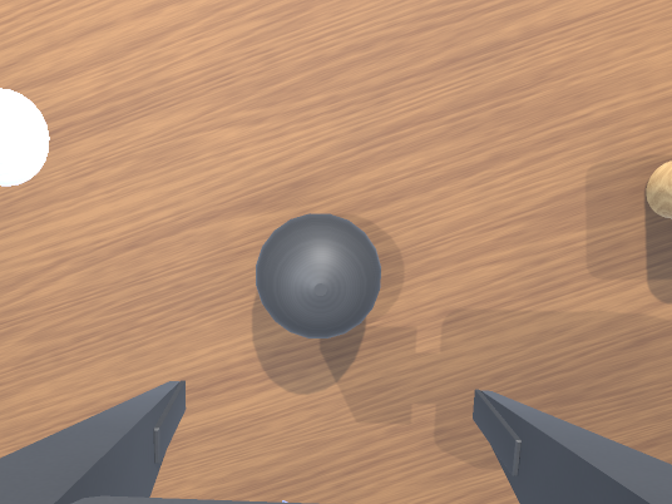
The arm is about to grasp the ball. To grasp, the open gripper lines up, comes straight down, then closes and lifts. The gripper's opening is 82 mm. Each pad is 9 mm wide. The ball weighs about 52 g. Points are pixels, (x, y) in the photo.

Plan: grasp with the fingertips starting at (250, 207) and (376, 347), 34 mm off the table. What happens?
It's held firmly, and lifts cleanly.
